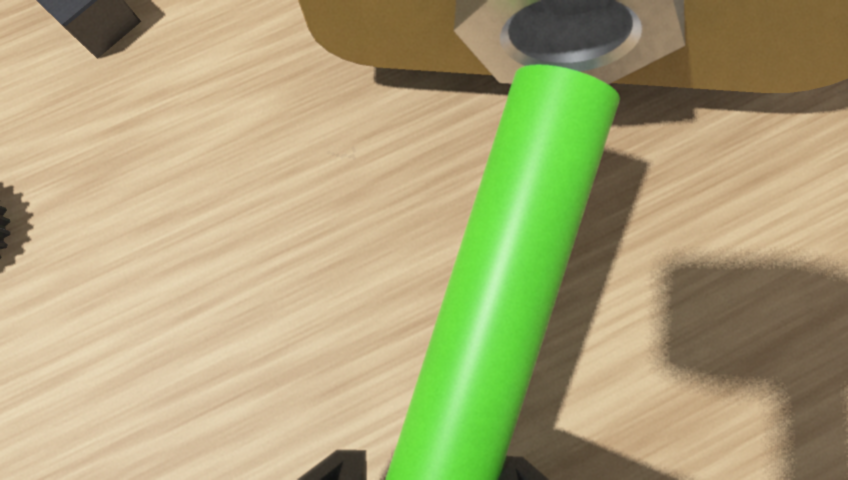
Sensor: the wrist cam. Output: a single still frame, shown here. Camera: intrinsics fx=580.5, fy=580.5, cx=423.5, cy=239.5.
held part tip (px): (566, 87)
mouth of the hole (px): (568, 37)
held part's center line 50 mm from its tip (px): (470, 386)
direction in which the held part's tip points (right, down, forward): [0.30, -0.95, 0.00]
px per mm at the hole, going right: 6.4
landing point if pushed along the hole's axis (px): (567, 39)
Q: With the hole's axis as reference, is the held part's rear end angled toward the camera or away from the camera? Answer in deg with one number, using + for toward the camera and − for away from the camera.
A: -9
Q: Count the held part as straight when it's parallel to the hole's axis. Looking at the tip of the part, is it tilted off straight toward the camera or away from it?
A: Toward
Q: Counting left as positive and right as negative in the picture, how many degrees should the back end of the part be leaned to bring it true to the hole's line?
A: -16°
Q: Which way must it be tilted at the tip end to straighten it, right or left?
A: left
